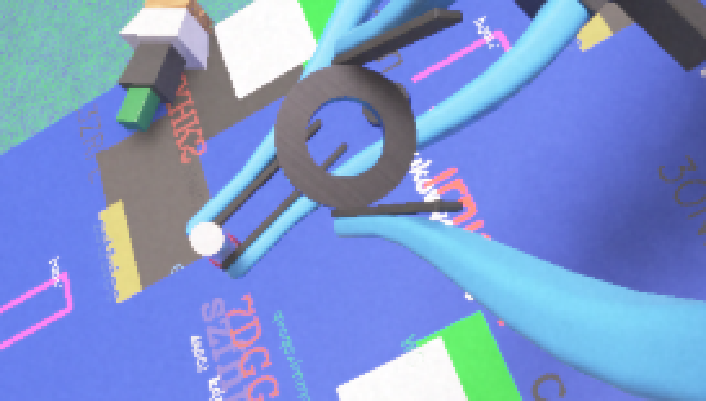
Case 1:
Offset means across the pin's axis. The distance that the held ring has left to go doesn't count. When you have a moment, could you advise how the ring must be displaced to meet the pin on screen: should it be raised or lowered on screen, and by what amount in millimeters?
Lowered, 18.0 mm
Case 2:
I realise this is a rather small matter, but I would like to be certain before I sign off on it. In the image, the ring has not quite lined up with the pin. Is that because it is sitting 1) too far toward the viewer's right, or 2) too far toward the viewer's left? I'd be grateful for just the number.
1
